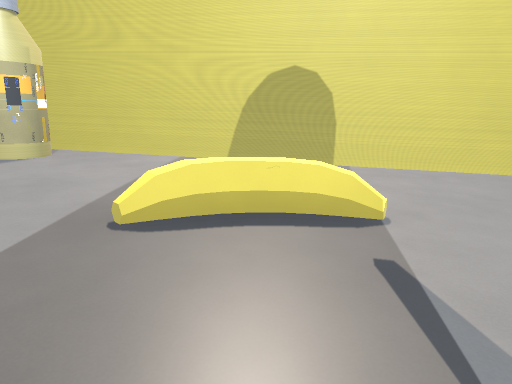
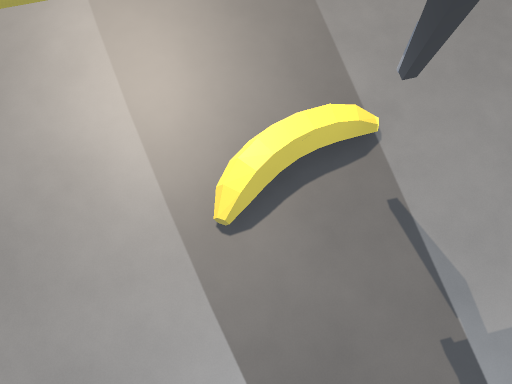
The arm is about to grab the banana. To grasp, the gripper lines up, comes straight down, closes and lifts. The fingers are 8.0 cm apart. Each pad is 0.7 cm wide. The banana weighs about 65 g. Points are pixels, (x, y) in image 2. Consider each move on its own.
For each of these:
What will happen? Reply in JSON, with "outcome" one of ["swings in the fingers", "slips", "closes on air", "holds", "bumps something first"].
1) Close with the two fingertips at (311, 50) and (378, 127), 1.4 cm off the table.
{"outcome": "slips"}
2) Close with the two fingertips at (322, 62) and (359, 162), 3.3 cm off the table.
{"outcome": "closes on air"}
